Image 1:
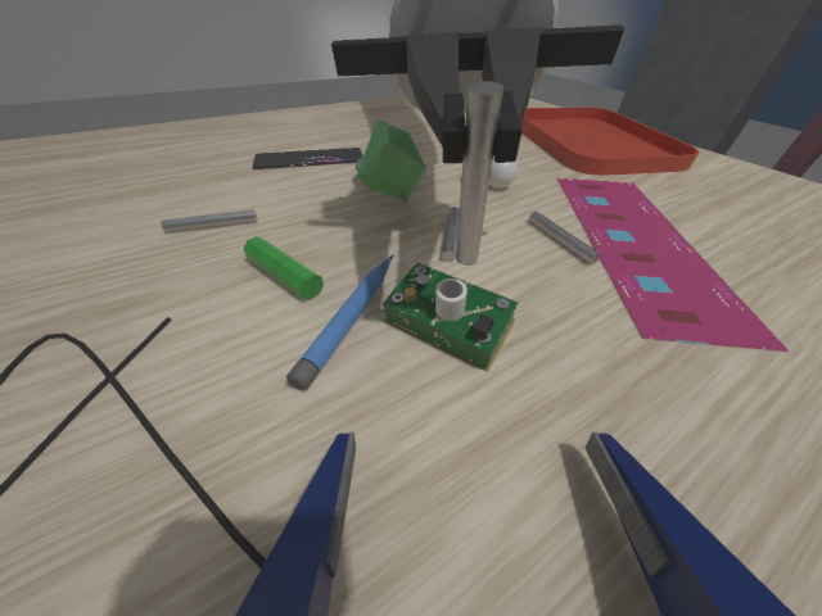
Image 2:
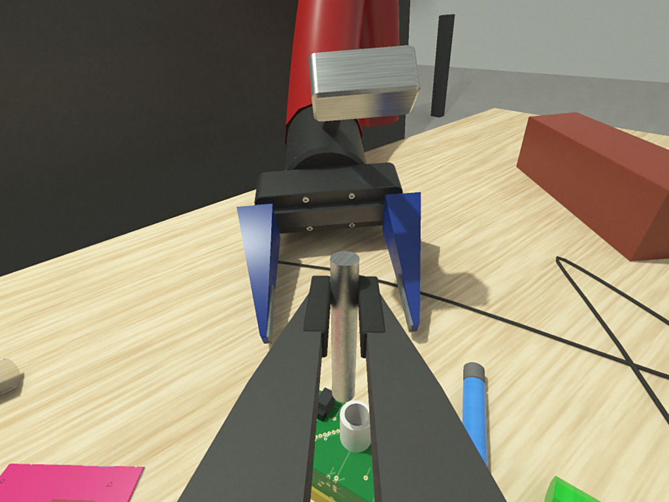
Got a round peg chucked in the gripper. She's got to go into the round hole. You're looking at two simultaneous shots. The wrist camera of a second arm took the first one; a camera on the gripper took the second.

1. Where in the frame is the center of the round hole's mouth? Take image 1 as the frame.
(451, 289)
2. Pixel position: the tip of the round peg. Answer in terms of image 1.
(466, 257)
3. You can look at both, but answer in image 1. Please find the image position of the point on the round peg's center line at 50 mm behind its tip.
(482, 115)
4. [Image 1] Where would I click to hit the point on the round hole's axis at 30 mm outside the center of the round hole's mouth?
(455, 232)
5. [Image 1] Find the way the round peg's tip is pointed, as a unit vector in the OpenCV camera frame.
[0.06, 0.60, 0.80]
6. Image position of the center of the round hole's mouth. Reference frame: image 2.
(356, 414)
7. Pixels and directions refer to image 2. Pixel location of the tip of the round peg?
(343, 392)
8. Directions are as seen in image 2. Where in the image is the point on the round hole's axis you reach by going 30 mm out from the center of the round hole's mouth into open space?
(358, 358)
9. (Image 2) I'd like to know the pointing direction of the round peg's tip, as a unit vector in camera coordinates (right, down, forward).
[0.01, 0.88, 0.47]
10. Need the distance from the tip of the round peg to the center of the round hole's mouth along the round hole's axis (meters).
0.0157 m
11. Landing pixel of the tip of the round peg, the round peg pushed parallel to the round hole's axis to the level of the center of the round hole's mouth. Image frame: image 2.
(343, 419)
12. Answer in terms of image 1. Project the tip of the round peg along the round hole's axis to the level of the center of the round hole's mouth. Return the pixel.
(463, 284)
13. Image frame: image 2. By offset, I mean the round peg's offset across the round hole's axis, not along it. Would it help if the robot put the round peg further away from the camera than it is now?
Yes
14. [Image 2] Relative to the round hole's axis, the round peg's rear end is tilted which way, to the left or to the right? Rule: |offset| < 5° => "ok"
ok
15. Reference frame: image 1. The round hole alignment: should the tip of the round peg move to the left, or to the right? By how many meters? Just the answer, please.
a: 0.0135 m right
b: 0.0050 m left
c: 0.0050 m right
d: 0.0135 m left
b
